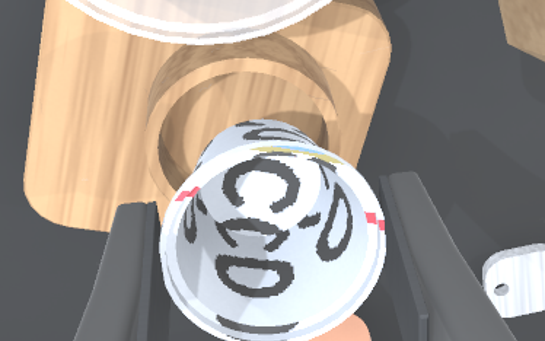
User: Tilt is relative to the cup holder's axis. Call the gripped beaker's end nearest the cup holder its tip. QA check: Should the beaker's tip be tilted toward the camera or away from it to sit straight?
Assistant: The tip should be tilted 7° toward the camera.
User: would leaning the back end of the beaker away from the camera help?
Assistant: yes
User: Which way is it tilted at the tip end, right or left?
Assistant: left
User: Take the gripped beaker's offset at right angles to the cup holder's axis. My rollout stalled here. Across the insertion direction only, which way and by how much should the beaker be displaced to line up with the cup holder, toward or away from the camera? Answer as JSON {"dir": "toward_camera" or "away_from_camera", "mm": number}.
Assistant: {"dir": "toward_camera", "mm": 3.5}
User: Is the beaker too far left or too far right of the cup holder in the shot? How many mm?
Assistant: Right, 2.3 mm
